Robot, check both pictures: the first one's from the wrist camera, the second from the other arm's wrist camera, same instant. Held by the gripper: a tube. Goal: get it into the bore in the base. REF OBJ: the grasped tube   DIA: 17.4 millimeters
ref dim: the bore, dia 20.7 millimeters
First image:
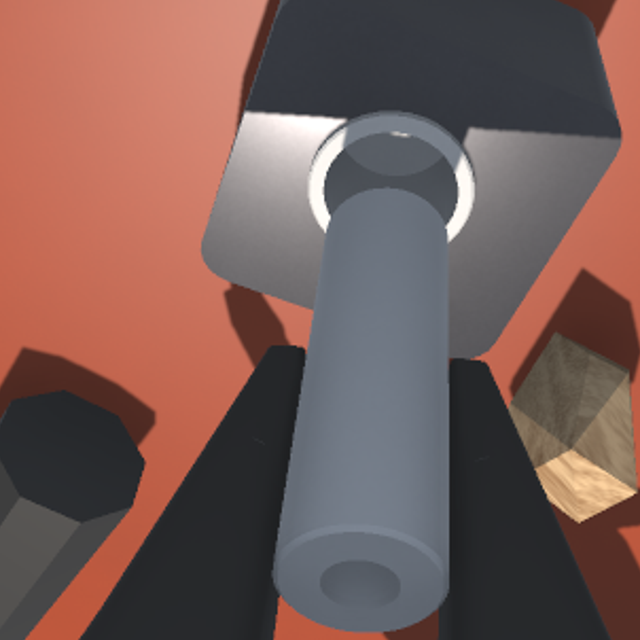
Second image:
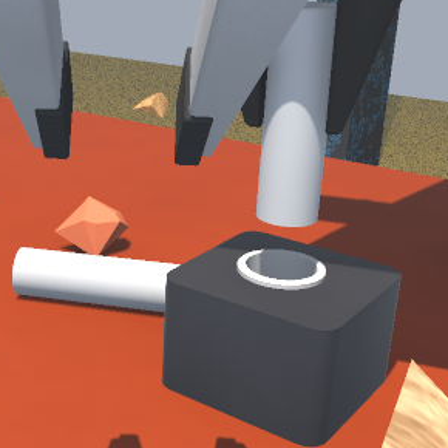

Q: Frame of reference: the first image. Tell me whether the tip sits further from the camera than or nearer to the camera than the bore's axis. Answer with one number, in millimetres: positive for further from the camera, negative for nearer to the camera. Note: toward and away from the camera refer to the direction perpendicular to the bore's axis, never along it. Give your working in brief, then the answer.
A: The first image: tip at [386, 241], bore at [390, 194]
The second image: tip at [286, 216], bore at [281, 265]
Let g be the gap along the axis, d the offset away from the first image's camera, and s the offset to the right in the first image
s ≈ -0.1 mm
In the first image it looks 6.6 mm out along the axis: 0.52 g + 0.85 d = 6.6
In the second image it looks 14.2 mm out along the axis: 0.92 g - 0.39 d - 0.05 s = 14.2
Solving: g = 14.9 mm, d = -1.3 mm
Answer: -1.3
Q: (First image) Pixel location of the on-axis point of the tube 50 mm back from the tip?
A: [365, 513]
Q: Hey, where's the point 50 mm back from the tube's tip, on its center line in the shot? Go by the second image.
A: [303, 39]
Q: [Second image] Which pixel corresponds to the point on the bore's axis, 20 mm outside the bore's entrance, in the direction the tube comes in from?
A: [287, 200]
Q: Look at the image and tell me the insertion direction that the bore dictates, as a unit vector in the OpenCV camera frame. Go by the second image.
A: [-0.01, 0.94, 0.35]
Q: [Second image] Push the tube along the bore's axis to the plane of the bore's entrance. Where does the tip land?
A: [282, 263]
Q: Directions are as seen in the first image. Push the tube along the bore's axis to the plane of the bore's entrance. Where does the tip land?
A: [390, 186]
